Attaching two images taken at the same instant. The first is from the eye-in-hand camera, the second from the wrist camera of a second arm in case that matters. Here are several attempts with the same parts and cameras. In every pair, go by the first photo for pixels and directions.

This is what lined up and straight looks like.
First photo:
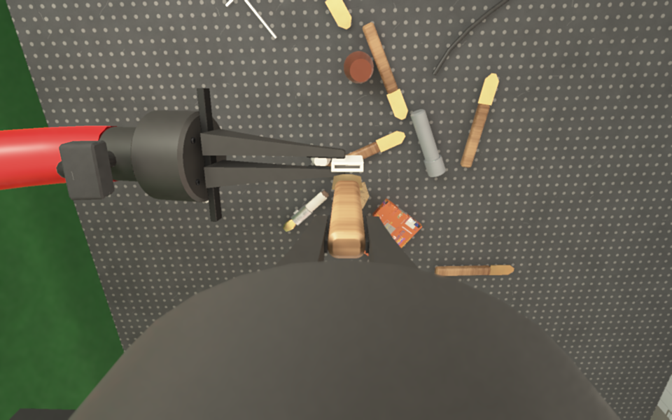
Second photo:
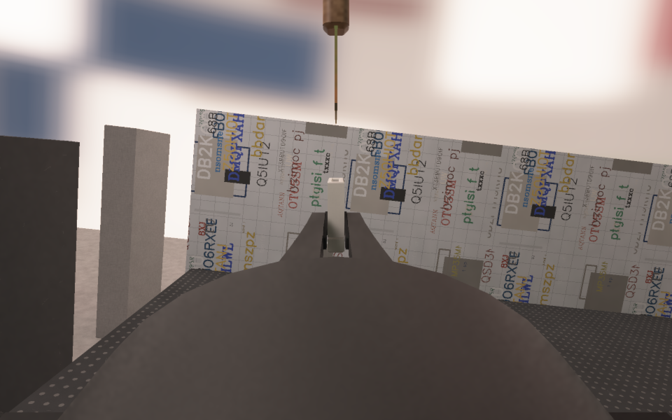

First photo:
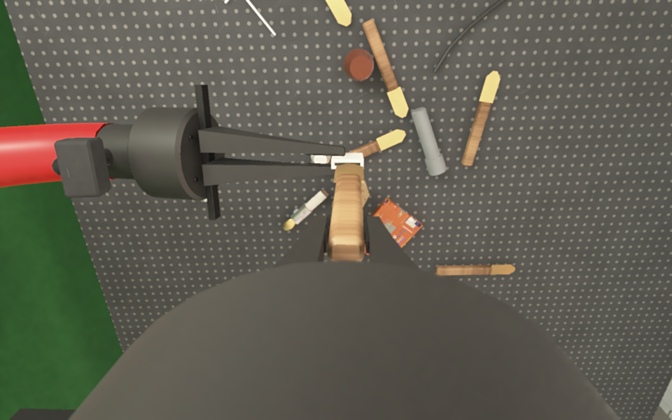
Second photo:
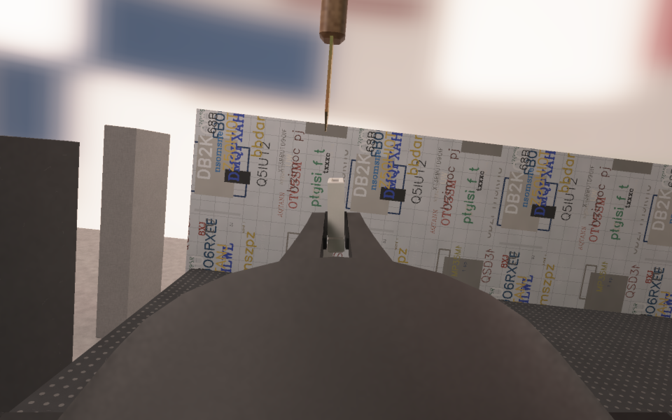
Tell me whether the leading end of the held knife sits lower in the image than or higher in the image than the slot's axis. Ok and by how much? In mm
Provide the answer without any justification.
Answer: Higher, 4.7 mm
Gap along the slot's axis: 21.7 mm

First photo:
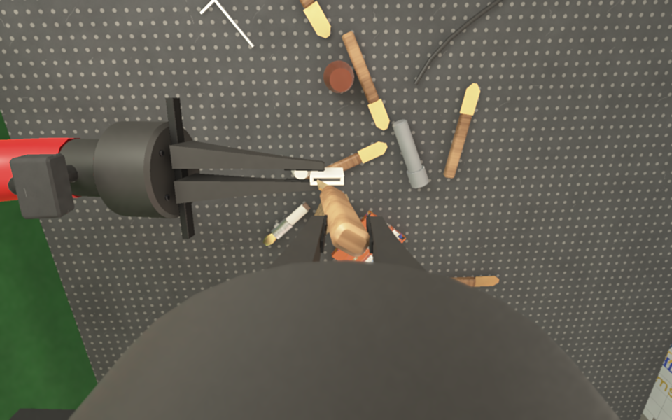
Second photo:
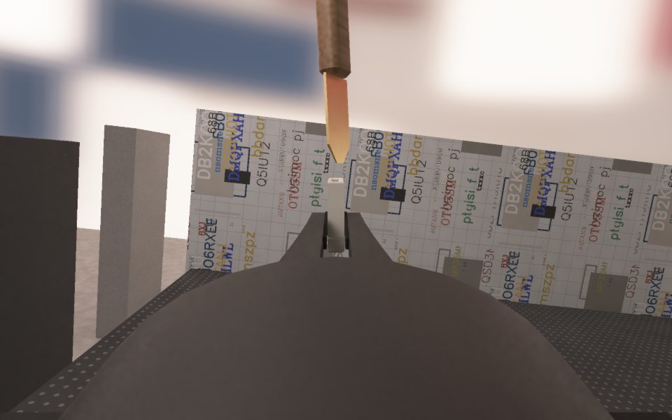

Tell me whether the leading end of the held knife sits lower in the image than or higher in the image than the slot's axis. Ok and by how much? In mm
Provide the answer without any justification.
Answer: Lower, 1.7 mm
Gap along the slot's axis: 7.5 mm

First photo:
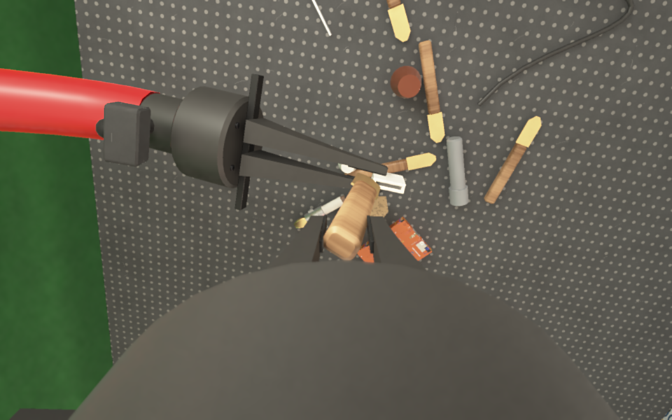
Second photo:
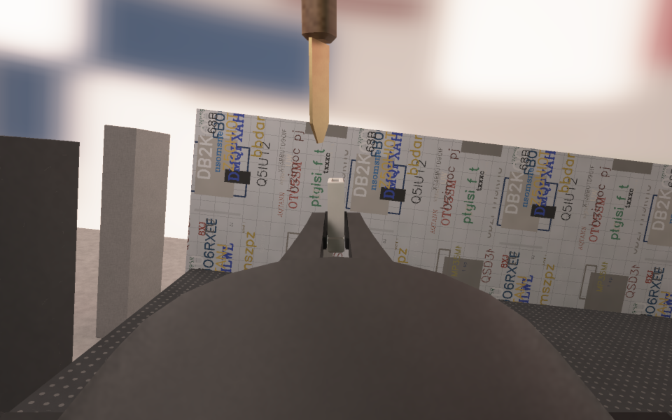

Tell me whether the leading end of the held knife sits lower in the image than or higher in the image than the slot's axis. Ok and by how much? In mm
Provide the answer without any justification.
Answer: Higher, 9.5 mm
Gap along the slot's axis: 16.4 mm
